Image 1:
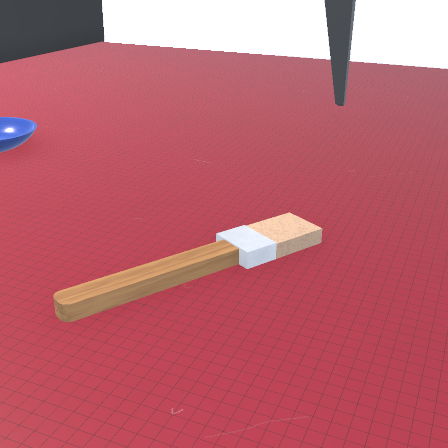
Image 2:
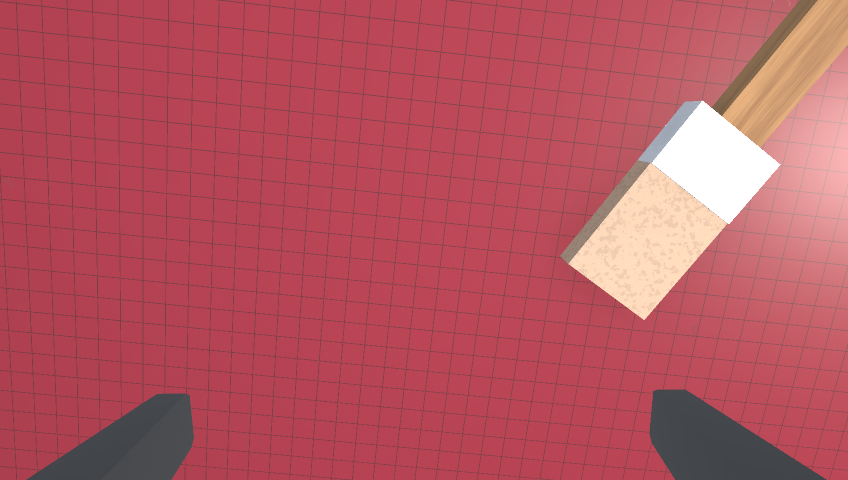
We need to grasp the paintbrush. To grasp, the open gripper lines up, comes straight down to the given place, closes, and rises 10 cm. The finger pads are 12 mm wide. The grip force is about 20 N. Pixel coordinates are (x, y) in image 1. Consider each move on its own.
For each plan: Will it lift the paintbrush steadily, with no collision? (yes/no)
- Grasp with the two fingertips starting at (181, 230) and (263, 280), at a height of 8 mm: yes
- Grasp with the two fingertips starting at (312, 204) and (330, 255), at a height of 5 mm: no
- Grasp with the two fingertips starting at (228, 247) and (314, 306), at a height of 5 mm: no
